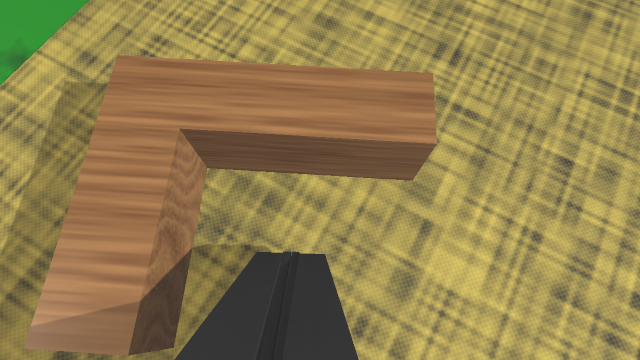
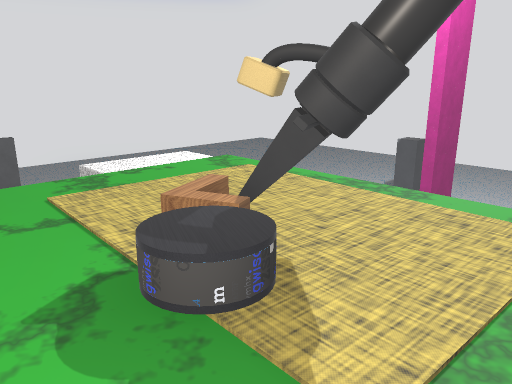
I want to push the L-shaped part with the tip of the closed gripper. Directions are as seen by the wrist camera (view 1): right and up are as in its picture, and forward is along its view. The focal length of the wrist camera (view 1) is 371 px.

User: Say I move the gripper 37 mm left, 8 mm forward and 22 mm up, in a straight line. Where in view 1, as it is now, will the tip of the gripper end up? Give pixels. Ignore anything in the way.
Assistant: (165, 183)

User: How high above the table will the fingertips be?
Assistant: 10 mm

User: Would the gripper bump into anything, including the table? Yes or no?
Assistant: Yes

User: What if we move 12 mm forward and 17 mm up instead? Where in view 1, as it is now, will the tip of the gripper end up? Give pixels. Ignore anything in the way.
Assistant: (294, 202)

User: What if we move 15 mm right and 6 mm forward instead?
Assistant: (346, 262)

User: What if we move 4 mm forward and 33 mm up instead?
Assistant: (292, 144)
